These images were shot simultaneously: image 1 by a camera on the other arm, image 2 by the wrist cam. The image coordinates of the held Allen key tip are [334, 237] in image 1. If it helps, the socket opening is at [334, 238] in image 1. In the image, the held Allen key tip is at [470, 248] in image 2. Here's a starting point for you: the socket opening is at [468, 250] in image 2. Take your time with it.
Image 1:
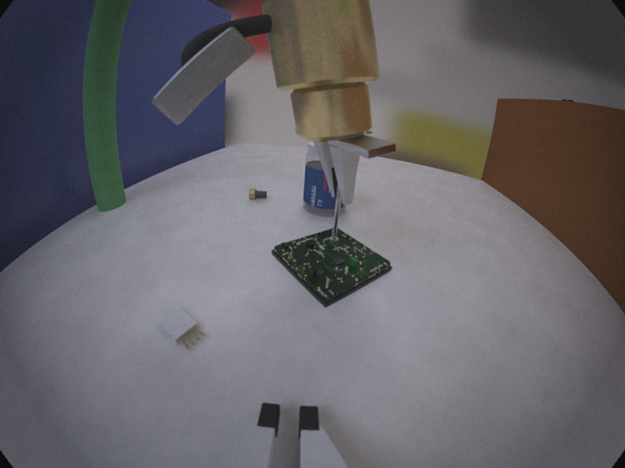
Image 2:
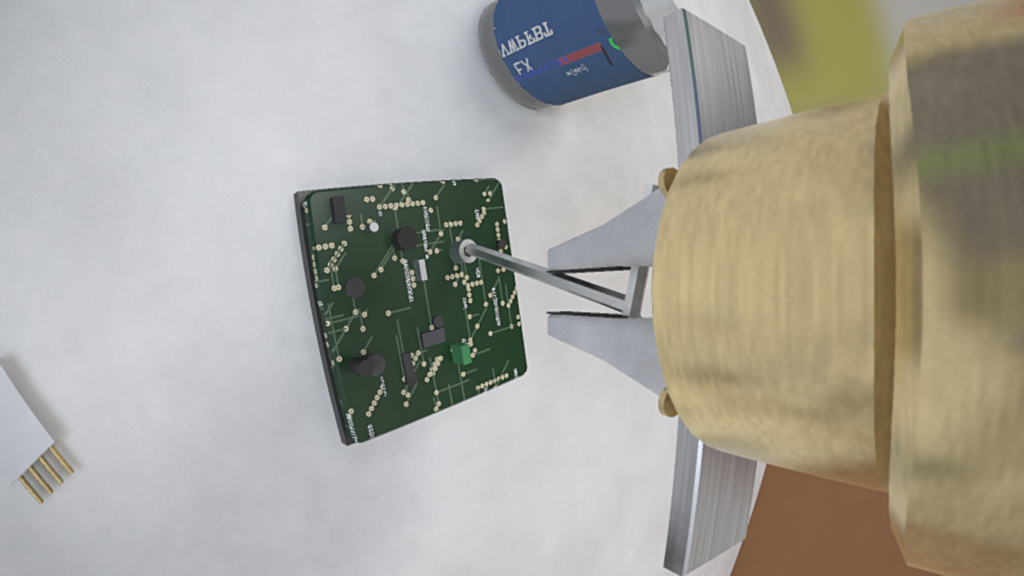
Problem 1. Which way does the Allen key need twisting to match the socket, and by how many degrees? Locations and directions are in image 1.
Counterclockwise, 10.9°

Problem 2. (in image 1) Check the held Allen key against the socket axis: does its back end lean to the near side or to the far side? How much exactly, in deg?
17.4° to the near side

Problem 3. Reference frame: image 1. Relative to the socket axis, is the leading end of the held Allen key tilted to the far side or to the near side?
far side

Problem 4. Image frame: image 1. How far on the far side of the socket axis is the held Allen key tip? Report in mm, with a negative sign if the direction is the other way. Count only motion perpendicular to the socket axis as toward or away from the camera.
1
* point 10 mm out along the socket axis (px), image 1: [335, 229]
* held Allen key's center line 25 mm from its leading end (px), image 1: [336, 219]
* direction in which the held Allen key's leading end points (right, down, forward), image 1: [-0.02, 0.68, 0.73]
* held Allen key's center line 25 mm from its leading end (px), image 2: [506, 261]
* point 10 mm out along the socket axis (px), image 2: [486, 248]
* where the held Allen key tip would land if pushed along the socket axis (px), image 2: [468, 249]
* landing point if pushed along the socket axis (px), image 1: [333, 238]
